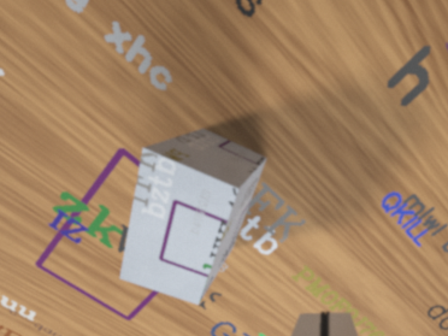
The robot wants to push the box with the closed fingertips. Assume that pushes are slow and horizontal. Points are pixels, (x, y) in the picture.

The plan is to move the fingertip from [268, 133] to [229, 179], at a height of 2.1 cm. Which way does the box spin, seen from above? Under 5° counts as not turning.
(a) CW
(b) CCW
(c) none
c
